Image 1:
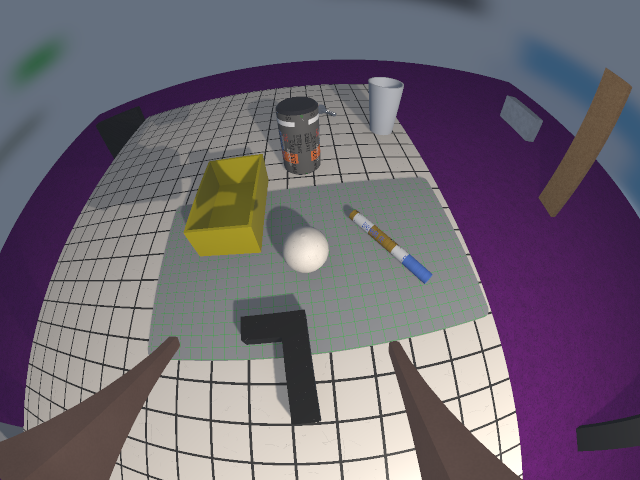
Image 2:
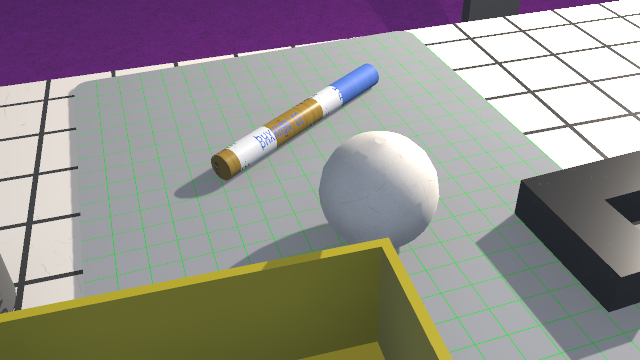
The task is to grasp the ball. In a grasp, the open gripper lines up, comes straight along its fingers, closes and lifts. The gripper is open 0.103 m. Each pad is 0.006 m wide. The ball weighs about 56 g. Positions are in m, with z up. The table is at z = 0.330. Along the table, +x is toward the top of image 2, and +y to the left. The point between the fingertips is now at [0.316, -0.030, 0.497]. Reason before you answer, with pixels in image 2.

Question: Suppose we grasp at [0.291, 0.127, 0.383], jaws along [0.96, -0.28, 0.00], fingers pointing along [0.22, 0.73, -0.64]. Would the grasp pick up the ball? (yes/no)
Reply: Open fingertips: [320, 209] and [376, 87]
Their height above the table: 0.053 m
Way in: clear.
The fingers overlap it by 0.007 m from their tips.
They meet a corner or a slope.
That's too steep for friction to hold.
Answer: no
